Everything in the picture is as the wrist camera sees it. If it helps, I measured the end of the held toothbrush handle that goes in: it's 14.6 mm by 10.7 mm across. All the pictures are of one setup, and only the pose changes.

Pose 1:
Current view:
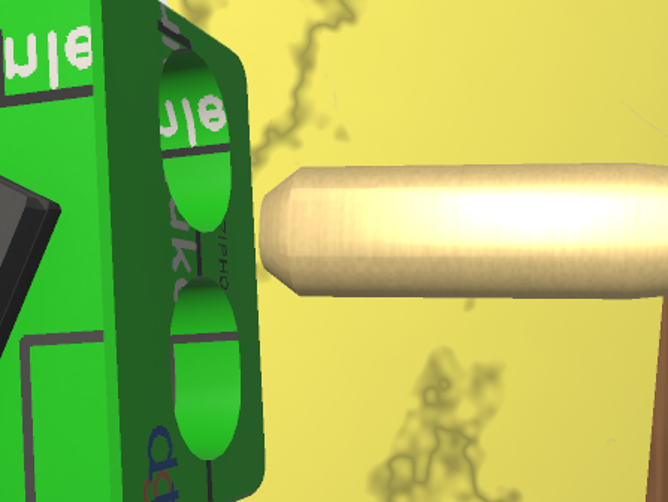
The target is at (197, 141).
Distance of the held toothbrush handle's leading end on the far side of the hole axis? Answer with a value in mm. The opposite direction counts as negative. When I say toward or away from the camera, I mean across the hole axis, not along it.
-4.2
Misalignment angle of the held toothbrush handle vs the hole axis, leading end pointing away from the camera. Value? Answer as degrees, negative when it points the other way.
-4
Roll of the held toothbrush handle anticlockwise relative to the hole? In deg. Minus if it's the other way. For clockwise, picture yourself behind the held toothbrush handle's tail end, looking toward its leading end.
-6
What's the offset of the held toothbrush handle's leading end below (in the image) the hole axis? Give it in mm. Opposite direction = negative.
11.1
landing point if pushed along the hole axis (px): (194, 238)

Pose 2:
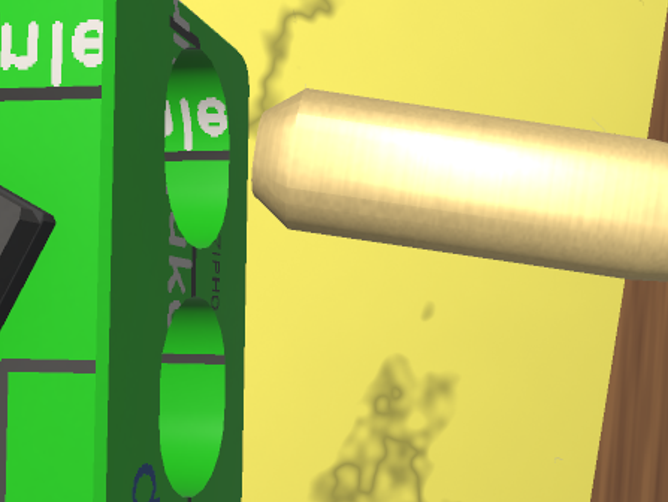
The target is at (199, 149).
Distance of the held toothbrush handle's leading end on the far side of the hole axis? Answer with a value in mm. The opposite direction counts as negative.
-3.1
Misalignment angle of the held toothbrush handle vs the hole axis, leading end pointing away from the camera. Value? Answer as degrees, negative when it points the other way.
-8
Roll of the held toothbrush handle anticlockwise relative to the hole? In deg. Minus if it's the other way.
0
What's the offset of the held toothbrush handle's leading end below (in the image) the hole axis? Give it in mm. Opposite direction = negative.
0.6
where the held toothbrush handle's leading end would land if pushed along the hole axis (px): (188, 154)

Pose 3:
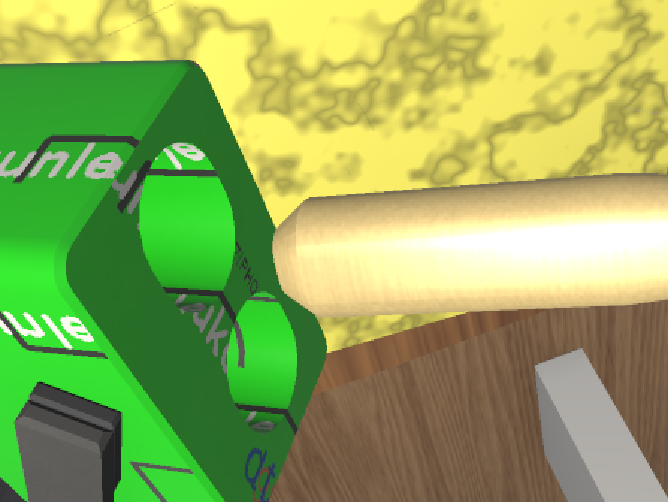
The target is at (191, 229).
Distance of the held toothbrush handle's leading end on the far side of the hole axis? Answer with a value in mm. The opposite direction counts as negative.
3.5
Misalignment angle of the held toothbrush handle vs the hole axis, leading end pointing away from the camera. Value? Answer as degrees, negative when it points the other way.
-3
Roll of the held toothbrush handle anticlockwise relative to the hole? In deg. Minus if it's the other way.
-24
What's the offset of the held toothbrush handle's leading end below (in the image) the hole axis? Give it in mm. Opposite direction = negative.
3.2
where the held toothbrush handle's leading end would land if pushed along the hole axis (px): (206, 255)

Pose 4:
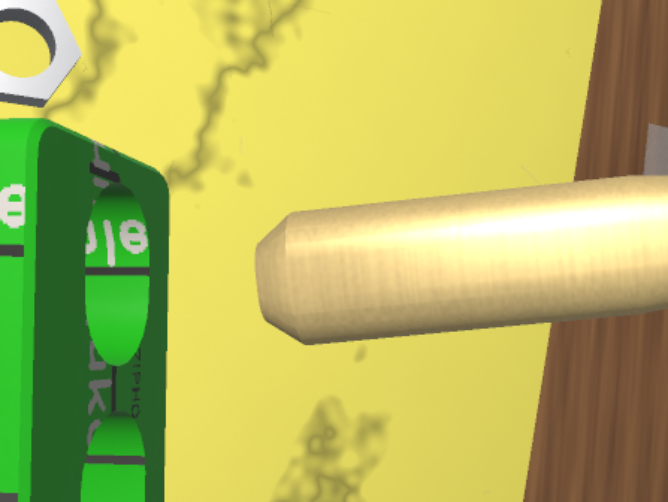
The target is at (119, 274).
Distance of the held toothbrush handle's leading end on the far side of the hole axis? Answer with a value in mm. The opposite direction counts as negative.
-5.8
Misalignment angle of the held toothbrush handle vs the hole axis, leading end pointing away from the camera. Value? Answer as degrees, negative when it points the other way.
-1
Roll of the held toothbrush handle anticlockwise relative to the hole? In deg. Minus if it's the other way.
5
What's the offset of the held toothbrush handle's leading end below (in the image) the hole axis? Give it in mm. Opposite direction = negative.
0.7
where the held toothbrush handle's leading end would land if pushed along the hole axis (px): (97, 281)

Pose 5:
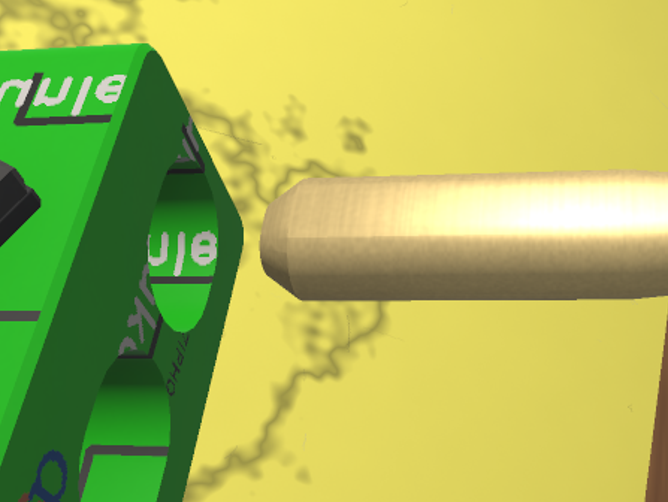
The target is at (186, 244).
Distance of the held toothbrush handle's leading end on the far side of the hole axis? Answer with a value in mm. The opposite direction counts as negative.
-2.6
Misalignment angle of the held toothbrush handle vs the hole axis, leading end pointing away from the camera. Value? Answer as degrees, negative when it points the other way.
0
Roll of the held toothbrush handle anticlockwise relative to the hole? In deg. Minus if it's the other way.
0
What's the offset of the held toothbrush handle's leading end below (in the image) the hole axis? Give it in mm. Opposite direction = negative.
-0.4
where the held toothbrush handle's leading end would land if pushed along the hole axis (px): (176, 241)
